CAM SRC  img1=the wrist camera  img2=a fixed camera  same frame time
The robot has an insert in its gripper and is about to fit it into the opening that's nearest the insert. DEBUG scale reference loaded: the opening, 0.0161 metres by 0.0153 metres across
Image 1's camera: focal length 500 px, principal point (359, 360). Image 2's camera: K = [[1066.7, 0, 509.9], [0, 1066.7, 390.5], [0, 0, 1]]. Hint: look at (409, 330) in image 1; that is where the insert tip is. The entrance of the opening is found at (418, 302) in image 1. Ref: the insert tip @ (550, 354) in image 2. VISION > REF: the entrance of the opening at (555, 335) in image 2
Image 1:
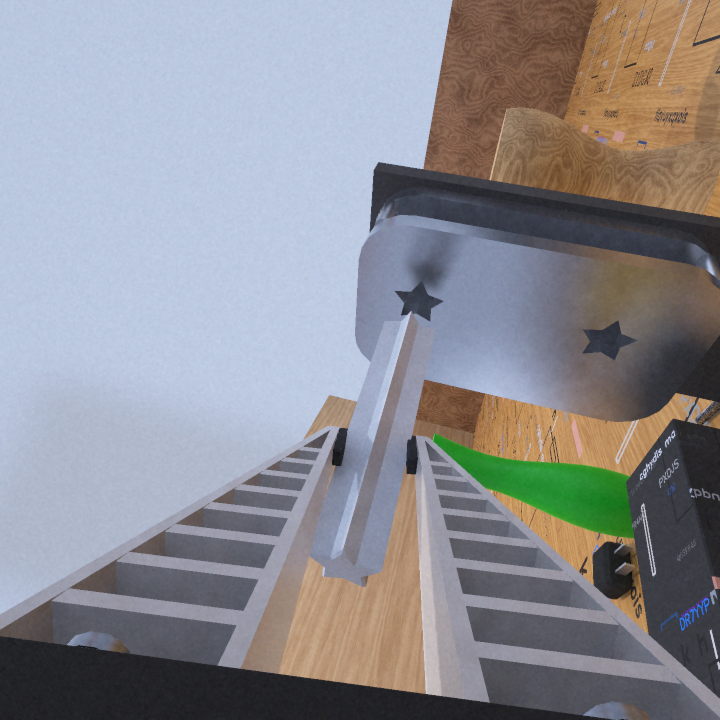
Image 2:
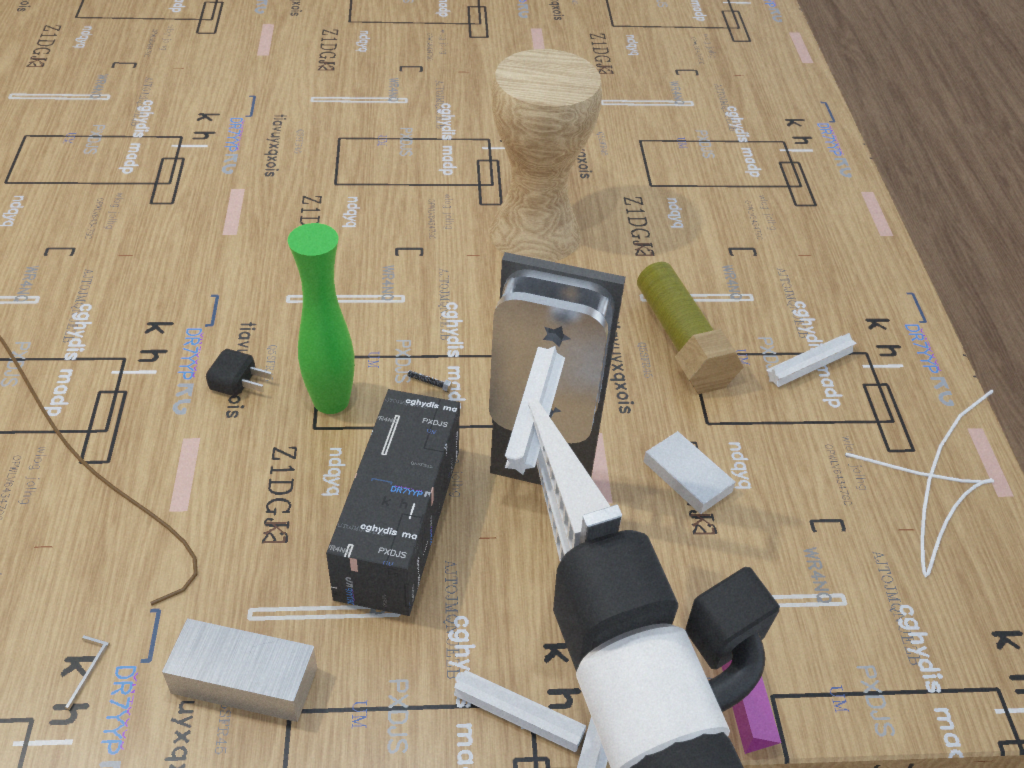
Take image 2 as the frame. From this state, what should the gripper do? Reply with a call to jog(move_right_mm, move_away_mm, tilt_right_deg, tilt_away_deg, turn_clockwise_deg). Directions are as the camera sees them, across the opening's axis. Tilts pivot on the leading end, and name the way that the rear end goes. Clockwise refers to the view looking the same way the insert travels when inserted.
jog(-0.2, 0.0, -1, -1, 2)
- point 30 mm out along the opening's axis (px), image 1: (398, 366)
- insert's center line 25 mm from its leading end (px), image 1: (393, 389)
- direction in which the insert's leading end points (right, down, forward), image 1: [0.25, -0.67, 0.70]
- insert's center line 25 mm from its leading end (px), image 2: (540, 389)
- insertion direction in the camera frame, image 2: [0.25, -0.71, 0.66]
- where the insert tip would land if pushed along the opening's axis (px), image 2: (556, 335)
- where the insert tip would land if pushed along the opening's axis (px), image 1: (418, 301)
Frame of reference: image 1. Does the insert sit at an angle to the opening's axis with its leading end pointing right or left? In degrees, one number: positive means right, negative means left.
-1
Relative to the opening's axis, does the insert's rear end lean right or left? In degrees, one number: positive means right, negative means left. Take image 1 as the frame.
1
